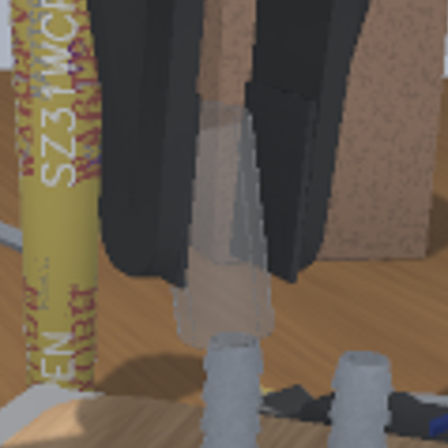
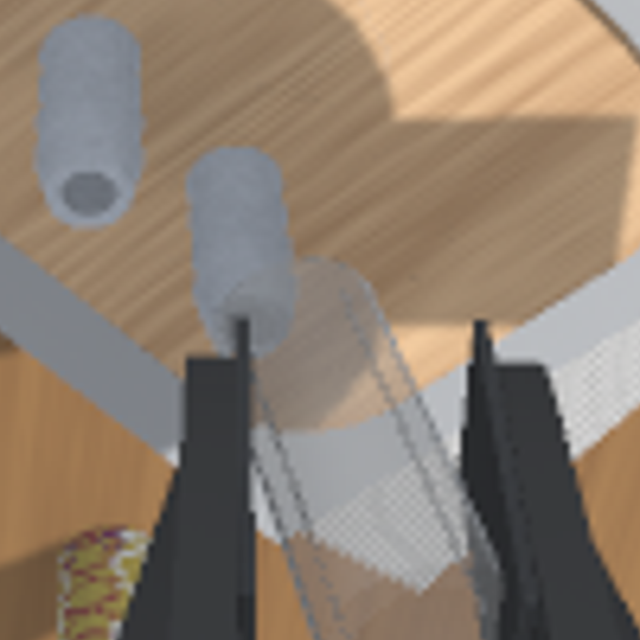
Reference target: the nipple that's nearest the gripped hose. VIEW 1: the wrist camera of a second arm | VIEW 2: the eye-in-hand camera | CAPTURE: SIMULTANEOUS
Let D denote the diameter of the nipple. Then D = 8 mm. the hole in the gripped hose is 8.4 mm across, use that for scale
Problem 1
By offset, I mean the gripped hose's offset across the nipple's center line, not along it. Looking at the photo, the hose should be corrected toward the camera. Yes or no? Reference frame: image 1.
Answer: No

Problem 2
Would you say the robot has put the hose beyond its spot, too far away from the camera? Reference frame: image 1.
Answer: No

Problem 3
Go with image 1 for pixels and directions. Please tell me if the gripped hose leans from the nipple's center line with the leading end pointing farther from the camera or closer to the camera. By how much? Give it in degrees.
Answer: Farther, 6 degrees

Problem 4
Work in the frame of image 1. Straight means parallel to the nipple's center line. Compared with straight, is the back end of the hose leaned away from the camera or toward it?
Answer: Toward the camera

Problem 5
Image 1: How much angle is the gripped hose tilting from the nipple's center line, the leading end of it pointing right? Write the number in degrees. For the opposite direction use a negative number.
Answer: 9

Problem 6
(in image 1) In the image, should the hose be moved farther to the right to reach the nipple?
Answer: Yes
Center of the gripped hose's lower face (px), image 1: (226, 331)
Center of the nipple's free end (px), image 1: (234, 339)
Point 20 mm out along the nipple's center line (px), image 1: (242, 187)
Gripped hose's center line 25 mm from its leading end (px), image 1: (202, 138)
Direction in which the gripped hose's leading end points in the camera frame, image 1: [0.04, 0.87, 0.50]
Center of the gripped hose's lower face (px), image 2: (293, 319)
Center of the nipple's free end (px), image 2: (249, 327)
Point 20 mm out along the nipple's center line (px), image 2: (271, 543)
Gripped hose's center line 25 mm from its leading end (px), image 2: (405, 599)
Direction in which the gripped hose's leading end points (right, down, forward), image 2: [-0.19, -0.49, 0.85]
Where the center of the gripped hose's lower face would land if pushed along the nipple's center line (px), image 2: (290, 299)
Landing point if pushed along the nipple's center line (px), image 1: (225, 347)
